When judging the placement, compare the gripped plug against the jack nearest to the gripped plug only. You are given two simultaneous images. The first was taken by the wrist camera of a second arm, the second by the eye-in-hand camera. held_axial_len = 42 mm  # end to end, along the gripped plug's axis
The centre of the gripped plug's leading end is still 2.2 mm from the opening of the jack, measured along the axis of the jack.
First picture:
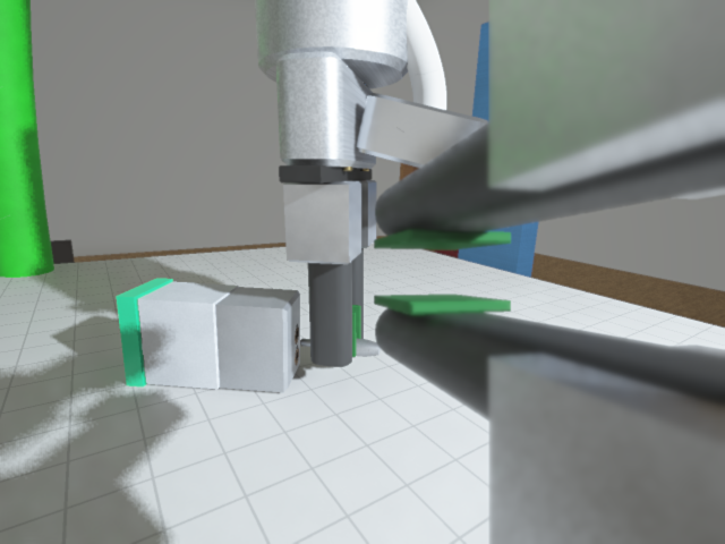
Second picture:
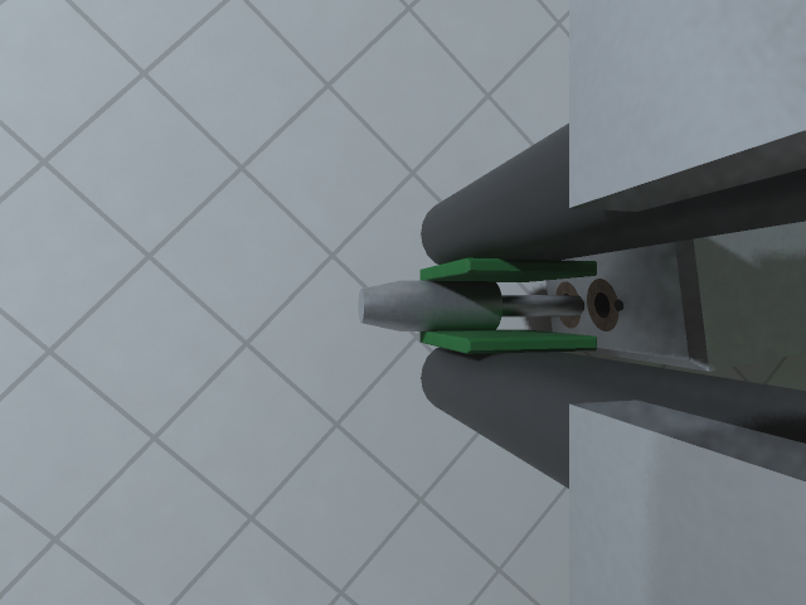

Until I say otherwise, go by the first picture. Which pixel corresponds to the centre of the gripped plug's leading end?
(300, 342)
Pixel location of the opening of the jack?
(296, 335)
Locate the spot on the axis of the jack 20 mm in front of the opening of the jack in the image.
(334, 337)
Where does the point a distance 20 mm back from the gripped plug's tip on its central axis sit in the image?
(337, 345)
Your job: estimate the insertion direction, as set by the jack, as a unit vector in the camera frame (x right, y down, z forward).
[-1.00, -0.06, 0.06]
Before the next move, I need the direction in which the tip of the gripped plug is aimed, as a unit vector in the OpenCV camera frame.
[-0.98, -0.05, 0.21]
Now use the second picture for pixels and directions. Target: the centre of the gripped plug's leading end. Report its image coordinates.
(580, 305)
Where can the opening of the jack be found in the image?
(602, 305)
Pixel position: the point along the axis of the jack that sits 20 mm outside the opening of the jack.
(500, 321)
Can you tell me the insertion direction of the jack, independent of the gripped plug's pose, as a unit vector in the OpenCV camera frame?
[0.97, -0.14, 0.21]
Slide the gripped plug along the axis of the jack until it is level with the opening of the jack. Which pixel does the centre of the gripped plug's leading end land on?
(590, 304)
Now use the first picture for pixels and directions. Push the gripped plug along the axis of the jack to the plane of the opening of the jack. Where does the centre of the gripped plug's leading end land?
(296, 341)
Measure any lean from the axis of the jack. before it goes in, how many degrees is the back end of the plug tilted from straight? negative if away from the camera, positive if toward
+8°
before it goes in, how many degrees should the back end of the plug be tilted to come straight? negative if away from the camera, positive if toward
-8°
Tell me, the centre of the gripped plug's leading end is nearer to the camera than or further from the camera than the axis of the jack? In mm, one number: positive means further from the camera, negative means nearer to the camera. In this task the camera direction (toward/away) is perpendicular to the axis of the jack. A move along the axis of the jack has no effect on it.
1.4
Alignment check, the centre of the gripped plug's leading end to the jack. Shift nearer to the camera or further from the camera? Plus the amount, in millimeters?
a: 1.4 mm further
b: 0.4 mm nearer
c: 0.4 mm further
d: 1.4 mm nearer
d
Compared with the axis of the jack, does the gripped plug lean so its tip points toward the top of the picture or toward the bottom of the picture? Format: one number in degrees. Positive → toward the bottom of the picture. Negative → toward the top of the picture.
-1
